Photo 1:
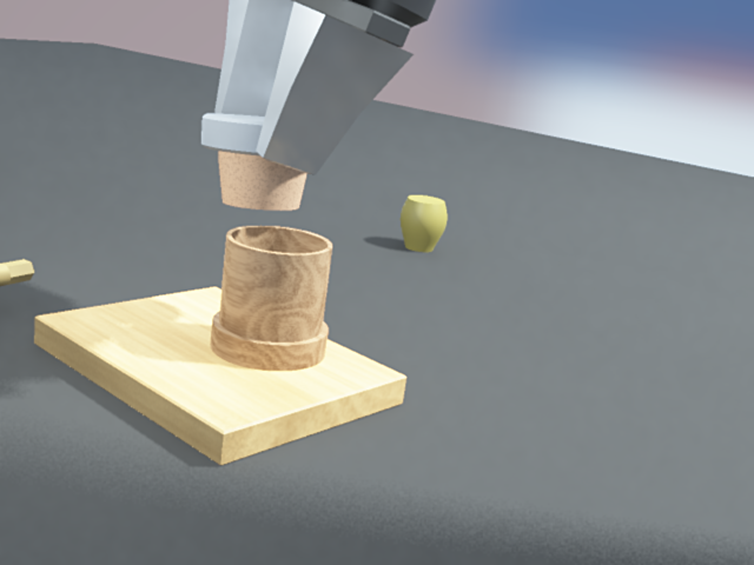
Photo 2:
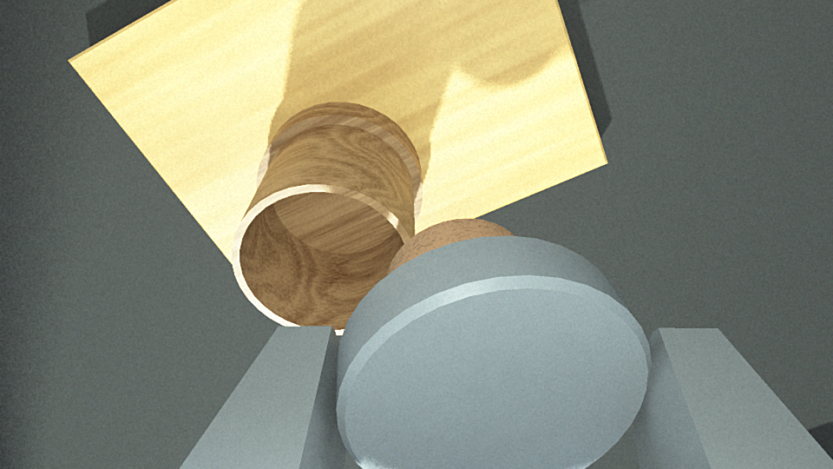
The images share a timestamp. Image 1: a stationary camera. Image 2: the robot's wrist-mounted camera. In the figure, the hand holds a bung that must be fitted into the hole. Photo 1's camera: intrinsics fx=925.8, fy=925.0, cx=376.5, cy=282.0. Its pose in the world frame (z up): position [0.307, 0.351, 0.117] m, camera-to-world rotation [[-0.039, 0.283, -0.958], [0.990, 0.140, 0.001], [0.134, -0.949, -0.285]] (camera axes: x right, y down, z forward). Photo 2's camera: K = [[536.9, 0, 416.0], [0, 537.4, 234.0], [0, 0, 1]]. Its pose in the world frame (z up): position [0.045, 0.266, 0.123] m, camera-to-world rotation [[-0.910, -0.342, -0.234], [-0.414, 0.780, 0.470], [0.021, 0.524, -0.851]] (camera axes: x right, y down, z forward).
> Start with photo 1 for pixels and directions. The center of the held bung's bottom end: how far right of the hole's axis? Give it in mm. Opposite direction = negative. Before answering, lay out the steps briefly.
Leading end at [260, 204], hole at [279, 239]
Gap along the axis ≈ 5.2 mm
Pushed straight in, it lands at [259, 220]
Its miss has a component of 22.5 px left
Scale that way ≈ 3.22 px/mm
Offset = 22.5 / 3.22 = 7.0 mm
Answer: -7.0

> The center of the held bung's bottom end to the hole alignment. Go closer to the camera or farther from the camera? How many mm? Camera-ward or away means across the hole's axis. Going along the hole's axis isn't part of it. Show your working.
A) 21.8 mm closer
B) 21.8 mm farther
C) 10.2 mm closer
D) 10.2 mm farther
Photo 1: leading end at [260, 204], hole at [279, 239]
Photo 2: leading end at [458, 282], hole at [324, 266]
Let g be the gap along the axis, d the offset away from photo 1's camera, and s the offset to the right in photo 1
s ≈ -7.0 mm
In photo 1 it looks 10.6 mm out along the axis: 0.97 g + 0.25 d = 10.6
In photo 2 it looks 22.1 mm across the axis (right is positive): 1.0 d - 0.04 s = 22.1
Solving: g = 5.3 mm, d = 21.8 mm
Answer: A

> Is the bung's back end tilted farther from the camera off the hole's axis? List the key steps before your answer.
If it were straight, the bung would be seen about 77° from end-on
It's seen about 82° from end-on
Its back end leans 82 - 77 = 5° farther from the camera, so its leading end points closer to the camera
Answer: yes

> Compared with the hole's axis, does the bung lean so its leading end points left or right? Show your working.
Leading end at [260, 204]
10 mm back along its center line: [263, 173]
If it were straight, that would be at [264, 173]
The difference has a component of 1.1 px left
At about 3.16 px/mm, that's 1.1 / 3.16 = 0.3 mm
Its back end leans asin(0.3 / 10) = 2° that way, so its leading end points right
Answer: right
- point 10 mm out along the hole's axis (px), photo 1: [283, 207]
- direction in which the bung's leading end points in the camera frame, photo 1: [-0.09, 0.97, 0.20]
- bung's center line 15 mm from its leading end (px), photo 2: [477, 344]
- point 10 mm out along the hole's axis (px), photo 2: [317, 303]
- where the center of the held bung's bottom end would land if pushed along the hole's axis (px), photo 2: [456, 264]

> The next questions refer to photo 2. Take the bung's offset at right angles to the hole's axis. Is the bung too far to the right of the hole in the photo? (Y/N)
Y
